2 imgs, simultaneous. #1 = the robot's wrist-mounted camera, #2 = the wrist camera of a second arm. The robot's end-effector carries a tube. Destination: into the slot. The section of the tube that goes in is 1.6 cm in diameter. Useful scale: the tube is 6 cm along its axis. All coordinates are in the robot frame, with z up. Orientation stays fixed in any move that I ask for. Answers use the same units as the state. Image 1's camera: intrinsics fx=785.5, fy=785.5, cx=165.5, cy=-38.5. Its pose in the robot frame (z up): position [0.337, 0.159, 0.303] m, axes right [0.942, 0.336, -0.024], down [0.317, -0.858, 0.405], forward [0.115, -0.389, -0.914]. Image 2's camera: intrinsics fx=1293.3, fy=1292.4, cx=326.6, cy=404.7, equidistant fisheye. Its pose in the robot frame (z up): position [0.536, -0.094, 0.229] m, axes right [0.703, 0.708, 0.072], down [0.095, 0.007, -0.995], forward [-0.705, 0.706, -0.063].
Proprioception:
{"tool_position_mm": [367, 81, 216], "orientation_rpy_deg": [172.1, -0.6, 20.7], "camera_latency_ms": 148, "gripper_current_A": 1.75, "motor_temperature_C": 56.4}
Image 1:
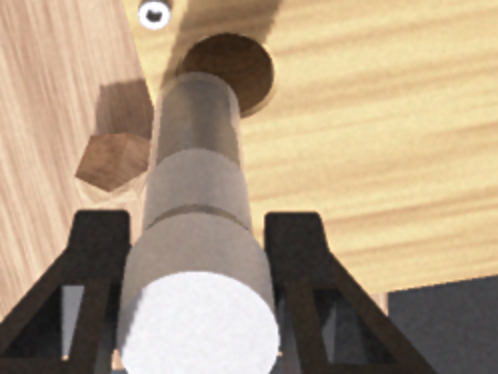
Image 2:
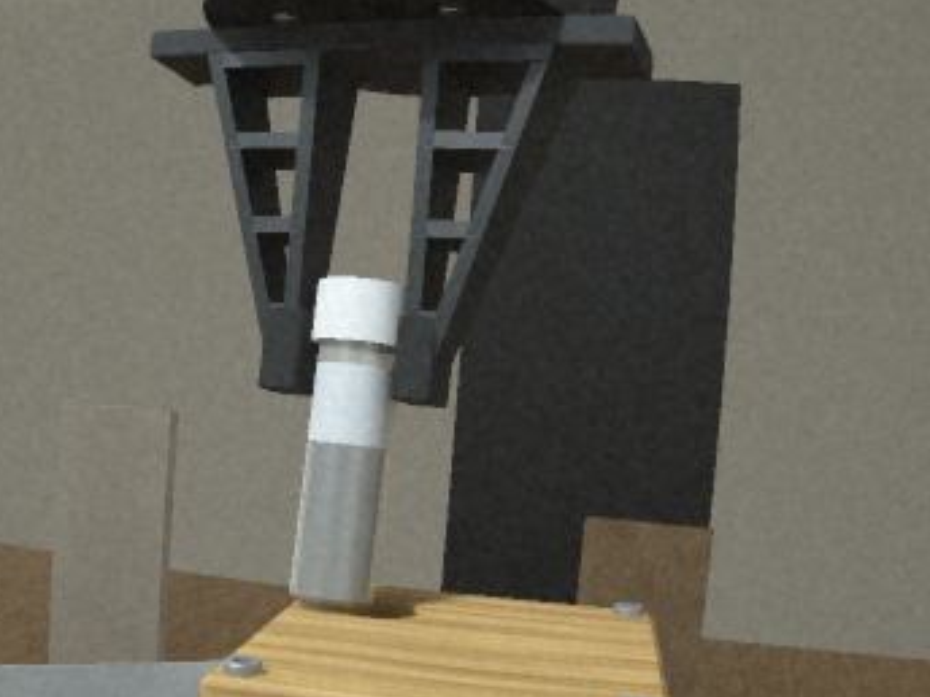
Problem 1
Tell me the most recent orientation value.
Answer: [172.1, -0.6, 20.7]
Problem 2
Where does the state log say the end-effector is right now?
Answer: [367, 81, 216]
